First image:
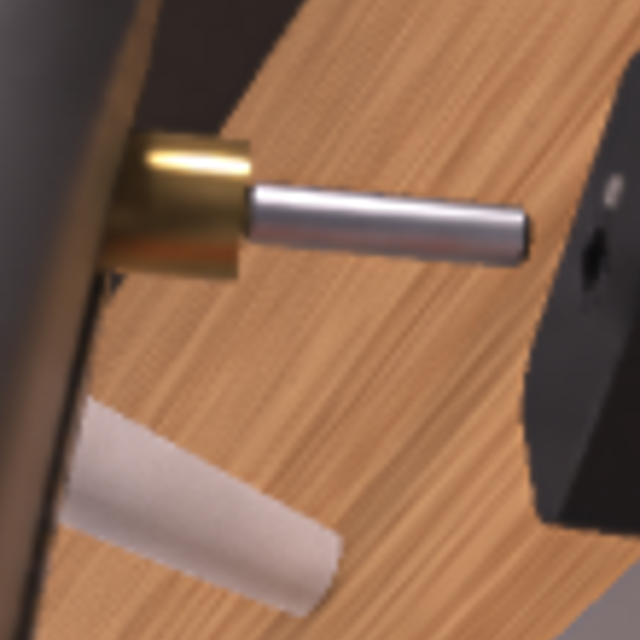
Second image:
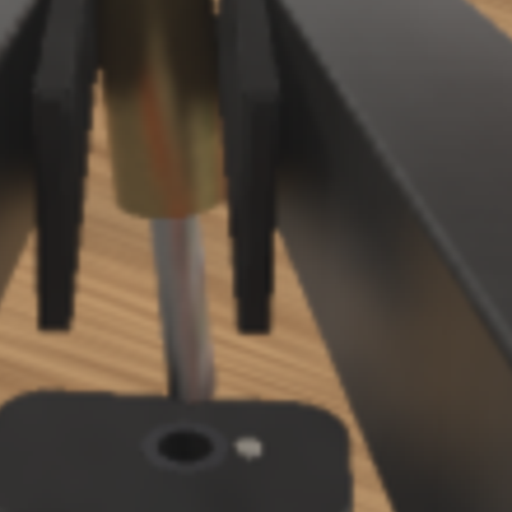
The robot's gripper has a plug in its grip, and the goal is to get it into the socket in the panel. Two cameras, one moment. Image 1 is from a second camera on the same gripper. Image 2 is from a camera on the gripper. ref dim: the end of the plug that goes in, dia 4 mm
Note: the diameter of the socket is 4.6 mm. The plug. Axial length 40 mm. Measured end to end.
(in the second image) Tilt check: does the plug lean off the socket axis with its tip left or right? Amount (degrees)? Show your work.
Tip at (192, 396)
30 mm back along its center line: (157, 46)
If it were straight, that would be at (199, 44)
The difference has a component of 42.3 px left
At about 13.5 px/mm, that's 42.3 / 13.5 = 3.1 mm
Its back end leans asin(3.1 / 30) = 6° that way, so its tip points right
Answer: Right, 6°

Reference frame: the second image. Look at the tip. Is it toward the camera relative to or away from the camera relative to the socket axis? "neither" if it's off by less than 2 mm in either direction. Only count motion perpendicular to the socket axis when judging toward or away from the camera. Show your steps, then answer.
The second image: tip at (192, 396), socket at (185, 447)
The first image: tip at (527, 238), socket at (594, 260)
Let g be the gap along the axis, d the offset away from the second image's camera, and s the offset to the right in the second image
s ≈ 0.5 mm
In the second image it looks 3.9 mm out along the axis: 0.83 g + 0.55 d = 3.9
In the first image it looks -0.6 mm across the axis (down is positive): -0.46 d - 0.89 s = -0.6
Solving: g = 4.5 mm, d = 0.3 mm
Answer: neither

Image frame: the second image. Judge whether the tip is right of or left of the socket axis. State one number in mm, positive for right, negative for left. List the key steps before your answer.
Tip at (192, 396), socket at (185, 447)
Gap along the axis ≈ 4.5 mm
Pushed straight in, it lands at (191, 445)
Its miss has a component of 6.7 px right
Scale that way ≈ 12.41 px/mm
Offset = 6.7 / 12.41 = 0.5 mm
Answer: 0.5
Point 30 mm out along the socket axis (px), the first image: (127, 171)
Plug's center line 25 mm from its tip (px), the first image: (132, 201)
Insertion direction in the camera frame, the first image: [0.98, 0.19, 0.09]
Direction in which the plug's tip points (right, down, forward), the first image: [0.99, 0.10, 0.06]
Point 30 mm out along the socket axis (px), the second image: (191, 102)
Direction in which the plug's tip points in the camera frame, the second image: [0.09, 0.94, 0.33]
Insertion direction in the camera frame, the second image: [-0.01, 0.94, 0.33]
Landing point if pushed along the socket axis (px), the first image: (595, 251)

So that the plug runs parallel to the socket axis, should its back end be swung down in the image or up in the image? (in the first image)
Up

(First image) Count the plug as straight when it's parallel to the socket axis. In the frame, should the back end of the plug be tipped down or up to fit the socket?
up
